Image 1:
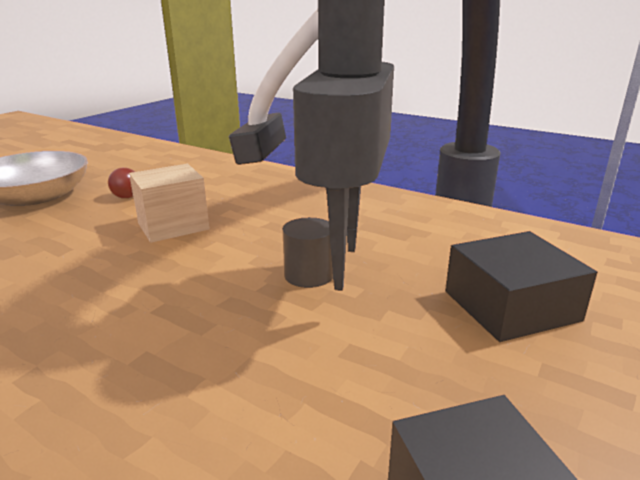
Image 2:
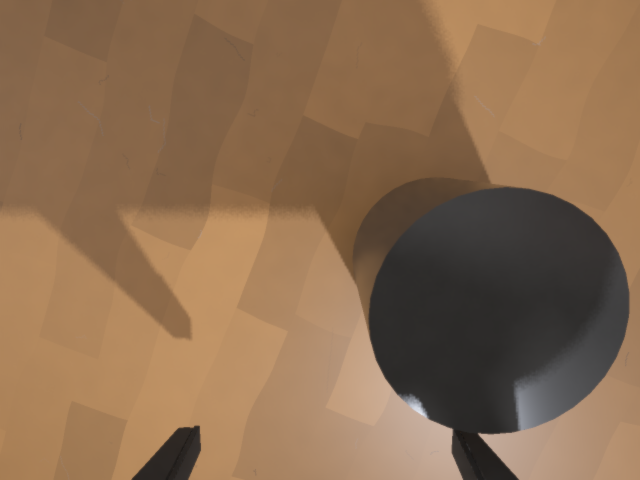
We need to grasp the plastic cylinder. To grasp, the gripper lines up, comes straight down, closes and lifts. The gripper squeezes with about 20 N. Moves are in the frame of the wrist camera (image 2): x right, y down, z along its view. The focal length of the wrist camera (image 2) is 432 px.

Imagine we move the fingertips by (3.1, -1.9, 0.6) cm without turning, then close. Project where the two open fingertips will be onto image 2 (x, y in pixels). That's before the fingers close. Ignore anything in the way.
(325, 353) and (563, 355)

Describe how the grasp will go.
It slips out as the fingers close.

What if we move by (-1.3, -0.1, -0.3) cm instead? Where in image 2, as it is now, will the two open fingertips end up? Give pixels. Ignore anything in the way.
(144, 438) and (402, 440)

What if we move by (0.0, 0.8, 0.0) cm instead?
(200, 469) and (451, 471)

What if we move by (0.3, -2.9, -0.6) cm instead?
(208, 325) and (473, 326)

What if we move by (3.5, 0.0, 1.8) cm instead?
(337, 408) and (552, 410)
